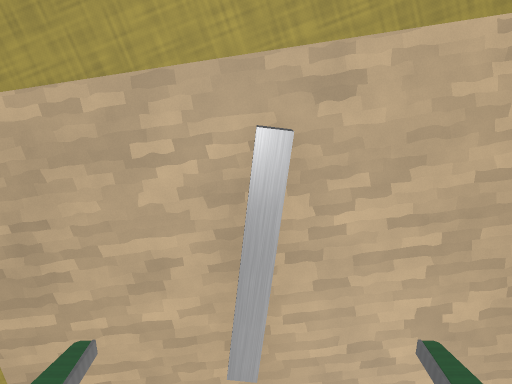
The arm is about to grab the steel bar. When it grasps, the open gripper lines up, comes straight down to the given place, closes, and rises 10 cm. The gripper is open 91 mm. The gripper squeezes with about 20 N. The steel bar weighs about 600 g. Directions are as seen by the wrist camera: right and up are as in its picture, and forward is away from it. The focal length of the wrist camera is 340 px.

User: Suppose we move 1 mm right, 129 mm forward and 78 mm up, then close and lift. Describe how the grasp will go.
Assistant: It swings in the fingers, since they grip too far from its center of mass.

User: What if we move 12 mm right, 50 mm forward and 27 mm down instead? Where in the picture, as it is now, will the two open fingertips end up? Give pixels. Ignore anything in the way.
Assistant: [178, 355] and [388, 355]
